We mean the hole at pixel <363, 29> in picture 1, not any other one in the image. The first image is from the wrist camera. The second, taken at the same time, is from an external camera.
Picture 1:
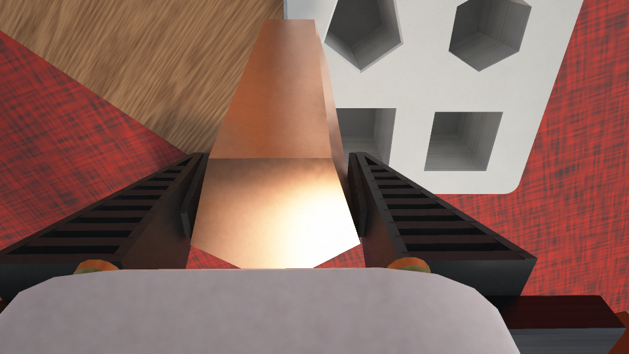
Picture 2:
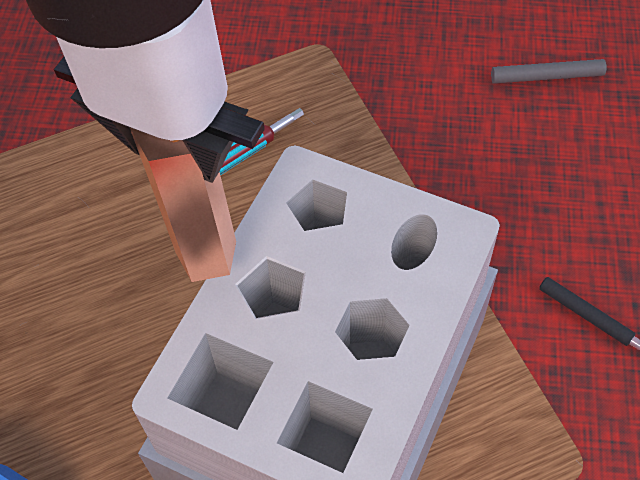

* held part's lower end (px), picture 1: (290, 53)
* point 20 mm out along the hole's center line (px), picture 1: (370, 38)
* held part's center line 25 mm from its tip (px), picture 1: (288, 72)
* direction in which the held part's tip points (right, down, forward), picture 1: [-0.01, -0.56, 0.83]
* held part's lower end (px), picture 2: (207, 255)
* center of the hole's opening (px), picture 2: (272, 288)
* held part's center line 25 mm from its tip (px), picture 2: (200, 232)
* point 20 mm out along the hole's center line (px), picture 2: (269, 269)
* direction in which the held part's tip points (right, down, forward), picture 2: [0.04, 0.49, 0.87]
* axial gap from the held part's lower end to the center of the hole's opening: 20.7 mm
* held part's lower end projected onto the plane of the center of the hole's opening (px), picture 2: (212, 274)
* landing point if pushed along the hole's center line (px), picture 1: (291, 43)
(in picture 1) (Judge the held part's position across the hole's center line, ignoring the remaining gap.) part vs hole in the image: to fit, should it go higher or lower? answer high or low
high
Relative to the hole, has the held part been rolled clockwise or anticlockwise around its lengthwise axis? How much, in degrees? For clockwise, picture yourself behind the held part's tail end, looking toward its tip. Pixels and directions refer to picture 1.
0°
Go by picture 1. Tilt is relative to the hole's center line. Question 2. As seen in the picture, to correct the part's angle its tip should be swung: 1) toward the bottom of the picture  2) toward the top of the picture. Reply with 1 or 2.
1
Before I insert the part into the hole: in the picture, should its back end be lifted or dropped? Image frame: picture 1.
Lifted
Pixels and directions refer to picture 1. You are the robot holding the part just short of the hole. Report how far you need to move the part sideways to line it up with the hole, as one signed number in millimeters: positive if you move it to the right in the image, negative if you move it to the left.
+34.1 mm
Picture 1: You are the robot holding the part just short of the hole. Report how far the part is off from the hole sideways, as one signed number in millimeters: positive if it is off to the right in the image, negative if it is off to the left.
-34.1 mm
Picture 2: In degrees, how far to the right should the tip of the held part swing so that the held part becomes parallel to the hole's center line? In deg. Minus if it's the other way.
-1
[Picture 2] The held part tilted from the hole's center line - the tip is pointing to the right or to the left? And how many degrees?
1° right
